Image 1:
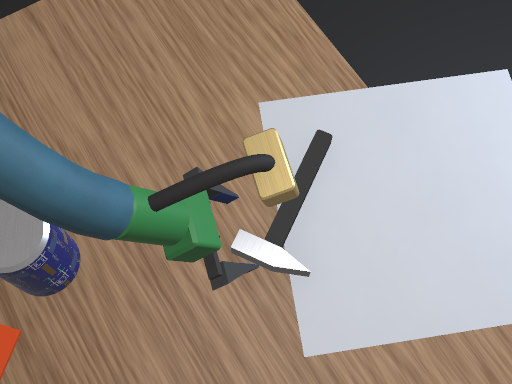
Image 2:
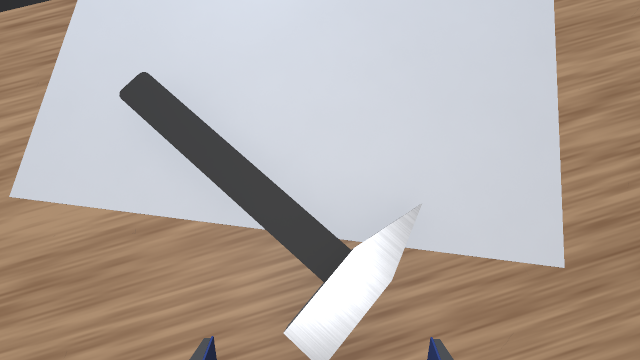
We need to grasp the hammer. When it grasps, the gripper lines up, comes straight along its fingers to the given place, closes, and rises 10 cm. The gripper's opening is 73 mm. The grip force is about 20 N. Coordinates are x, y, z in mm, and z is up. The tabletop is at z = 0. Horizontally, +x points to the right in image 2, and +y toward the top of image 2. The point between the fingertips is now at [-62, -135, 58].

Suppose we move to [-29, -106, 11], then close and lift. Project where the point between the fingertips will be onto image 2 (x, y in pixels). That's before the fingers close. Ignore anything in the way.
[387, 268]

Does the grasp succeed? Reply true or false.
false
